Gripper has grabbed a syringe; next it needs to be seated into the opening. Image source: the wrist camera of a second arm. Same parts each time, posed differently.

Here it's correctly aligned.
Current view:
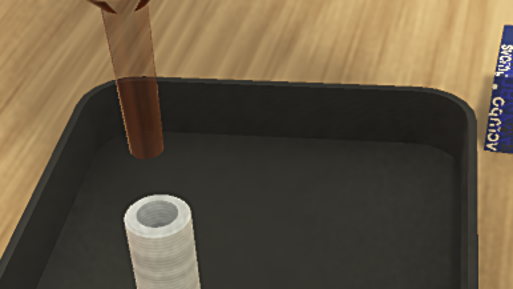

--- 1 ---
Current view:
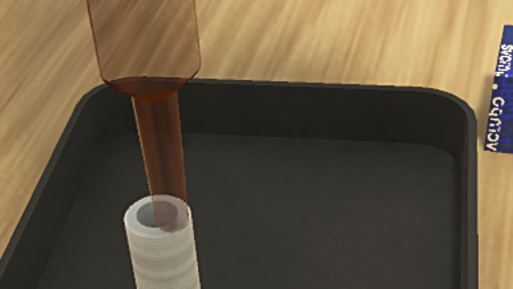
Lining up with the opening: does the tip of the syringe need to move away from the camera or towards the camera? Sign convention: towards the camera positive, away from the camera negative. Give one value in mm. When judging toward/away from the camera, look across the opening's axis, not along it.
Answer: -3.7
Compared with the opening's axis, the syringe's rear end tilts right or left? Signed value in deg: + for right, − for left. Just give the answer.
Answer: 0
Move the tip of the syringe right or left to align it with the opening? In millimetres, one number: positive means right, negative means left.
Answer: -1.8
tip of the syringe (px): [172, 221]
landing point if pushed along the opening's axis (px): [173, 229]

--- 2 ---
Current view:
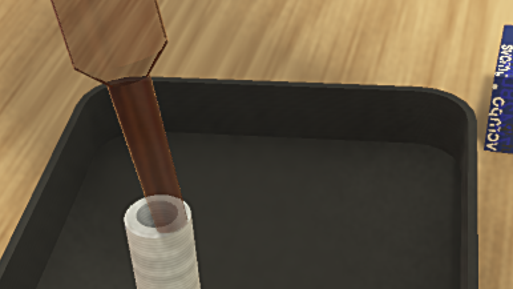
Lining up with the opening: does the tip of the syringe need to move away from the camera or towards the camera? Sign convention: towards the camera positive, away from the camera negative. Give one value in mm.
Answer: -4.5
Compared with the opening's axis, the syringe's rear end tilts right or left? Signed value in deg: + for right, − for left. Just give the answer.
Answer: -8
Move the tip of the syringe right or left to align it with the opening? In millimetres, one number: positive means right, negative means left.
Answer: -1.7
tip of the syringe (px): [172, 225]
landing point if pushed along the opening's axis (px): [173, 233]

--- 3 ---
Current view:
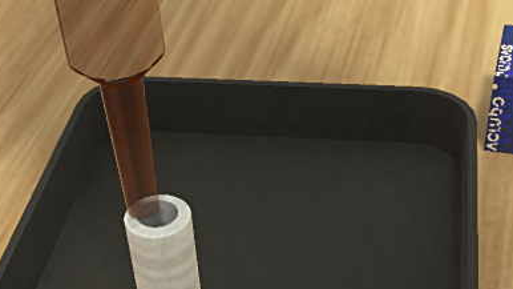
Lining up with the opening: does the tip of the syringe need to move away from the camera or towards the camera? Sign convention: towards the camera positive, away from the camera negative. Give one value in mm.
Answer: 0.9
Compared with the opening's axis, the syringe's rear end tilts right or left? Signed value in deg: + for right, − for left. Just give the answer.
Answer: 0
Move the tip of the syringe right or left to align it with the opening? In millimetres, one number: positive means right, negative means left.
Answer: 1.7
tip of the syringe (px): [143, 209]
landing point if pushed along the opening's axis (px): [144, 211]

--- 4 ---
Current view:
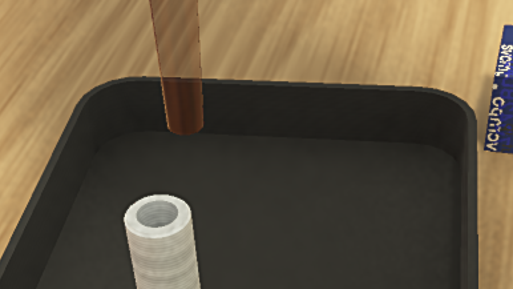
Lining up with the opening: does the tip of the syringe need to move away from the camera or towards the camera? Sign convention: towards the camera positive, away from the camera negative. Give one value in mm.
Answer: -4.8
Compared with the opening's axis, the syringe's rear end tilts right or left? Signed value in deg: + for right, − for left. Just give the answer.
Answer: 1
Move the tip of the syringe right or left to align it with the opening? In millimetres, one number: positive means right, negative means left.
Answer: -5.0
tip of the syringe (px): [185, 124]
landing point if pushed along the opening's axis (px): [198, 232]

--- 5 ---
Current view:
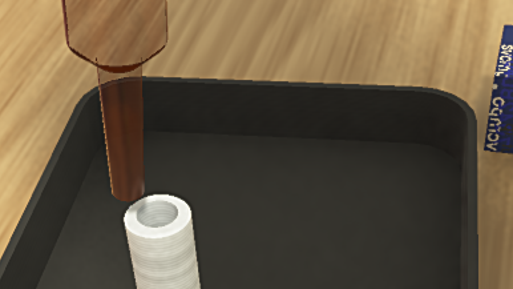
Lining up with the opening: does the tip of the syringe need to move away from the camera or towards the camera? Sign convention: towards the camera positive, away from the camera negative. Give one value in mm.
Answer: 1.6
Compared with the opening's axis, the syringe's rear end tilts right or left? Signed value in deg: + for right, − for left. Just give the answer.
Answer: 5
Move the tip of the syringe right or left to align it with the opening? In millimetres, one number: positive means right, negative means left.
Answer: 3.2
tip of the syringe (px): [128, 190]
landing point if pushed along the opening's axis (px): [131, 210]

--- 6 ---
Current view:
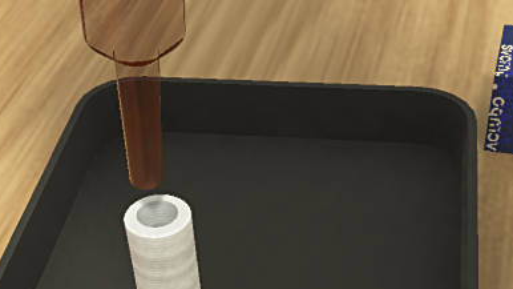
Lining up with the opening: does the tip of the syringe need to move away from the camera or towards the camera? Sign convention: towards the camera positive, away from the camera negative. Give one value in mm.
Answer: 2.2
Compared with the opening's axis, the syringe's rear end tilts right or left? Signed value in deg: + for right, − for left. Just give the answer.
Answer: 4
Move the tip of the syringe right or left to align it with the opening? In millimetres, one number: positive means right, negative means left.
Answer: 0.7
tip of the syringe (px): [146, 178]
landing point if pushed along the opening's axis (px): [150, 204]

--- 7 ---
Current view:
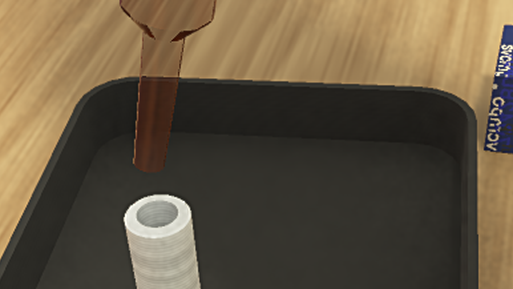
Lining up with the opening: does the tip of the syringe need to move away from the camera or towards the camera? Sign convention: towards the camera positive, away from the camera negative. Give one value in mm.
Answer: 8.3
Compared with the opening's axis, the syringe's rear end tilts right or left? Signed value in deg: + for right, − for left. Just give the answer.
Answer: 13
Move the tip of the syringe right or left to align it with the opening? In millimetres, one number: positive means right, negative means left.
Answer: 0.0
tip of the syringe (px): [149, 163]
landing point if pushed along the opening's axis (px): [151, 176]
